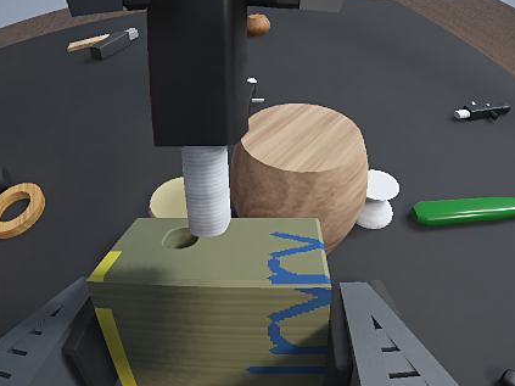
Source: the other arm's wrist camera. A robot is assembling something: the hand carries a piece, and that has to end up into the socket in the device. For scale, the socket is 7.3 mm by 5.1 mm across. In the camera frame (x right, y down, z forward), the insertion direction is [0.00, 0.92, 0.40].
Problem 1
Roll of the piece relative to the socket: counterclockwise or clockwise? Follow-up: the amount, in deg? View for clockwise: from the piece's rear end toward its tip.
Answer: Clockwise, 3°
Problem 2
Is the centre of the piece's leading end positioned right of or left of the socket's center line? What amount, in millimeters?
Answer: Right, 3.9 mm
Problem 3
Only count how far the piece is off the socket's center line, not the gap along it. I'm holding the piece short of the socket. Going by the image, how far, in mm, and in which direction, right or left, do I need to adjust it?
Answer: 3.9 mm, left
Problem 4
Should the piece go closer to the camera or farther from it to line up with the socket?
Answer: Farther
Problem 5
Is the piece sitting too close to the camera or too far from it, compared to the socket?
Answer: Too close
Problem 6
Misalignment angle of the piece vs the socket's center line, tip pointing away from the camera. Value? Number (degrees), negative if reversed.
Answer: 0
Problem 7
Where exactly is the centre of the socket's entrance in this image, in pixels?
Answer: [181, 236]
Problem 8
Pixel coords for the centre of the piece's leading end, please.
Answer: [210, 225]
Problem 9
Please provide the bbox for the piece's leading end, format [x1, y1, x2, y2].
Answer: [189, 214, 230, 237]
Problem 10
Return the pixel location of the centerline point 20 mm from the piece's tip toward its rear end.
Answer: [200, 39]
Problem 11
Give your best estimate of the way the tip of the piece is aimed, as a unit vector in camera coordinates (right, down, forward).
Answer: [0.00, 0.92, 0.40]
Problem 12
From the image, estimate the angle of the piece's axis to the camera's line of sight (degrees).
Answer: 66°
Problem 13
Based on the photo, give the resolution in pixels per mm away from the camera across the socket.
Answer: 2.9
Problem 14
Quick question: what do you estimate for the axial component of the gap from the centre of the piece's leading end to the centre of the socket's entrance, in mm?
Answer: 6.9 mm
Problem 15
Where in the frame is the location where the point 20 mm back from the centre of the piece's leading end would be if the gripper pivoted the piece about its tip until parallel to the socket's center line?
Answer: [200, 39]
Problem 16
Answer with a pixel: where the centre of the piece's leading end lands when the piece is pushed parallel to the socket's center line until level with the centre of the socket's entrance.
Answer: [215, 277]
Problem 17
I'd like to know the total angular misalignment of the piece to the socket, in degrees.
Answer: 0°
